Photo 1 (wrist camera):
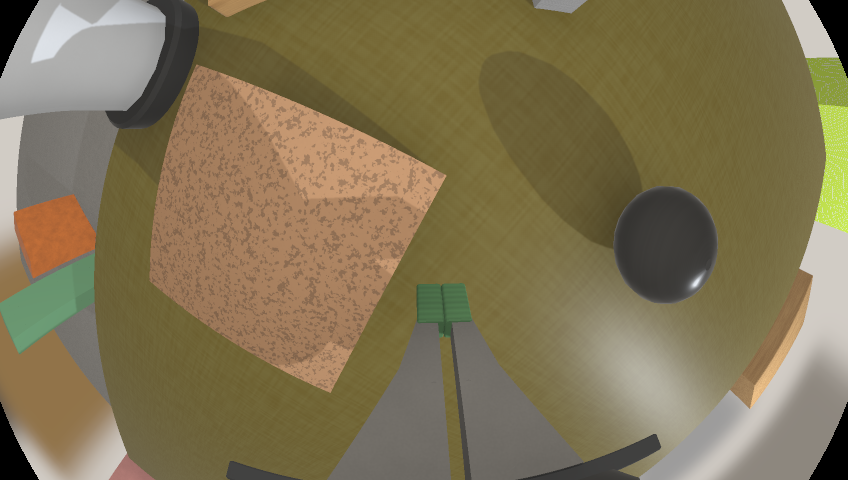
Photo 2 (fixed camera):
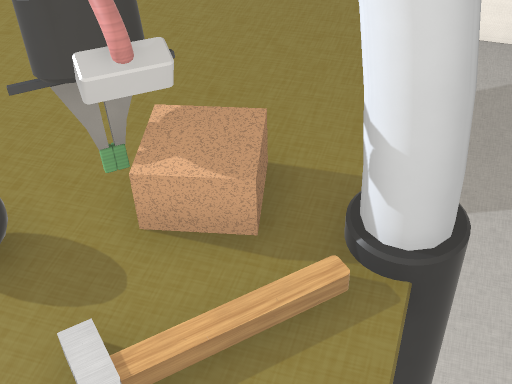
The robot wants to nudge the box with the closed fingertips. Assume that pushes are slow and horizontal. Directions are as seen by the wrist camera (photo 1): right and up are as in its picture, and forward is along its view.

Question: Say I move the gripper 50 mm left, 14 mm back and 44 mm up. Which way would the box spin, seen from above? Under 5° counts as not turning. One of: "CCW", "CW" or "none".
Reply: CCW

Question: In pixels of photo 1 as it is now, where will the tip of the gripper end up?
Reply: [312, 182]
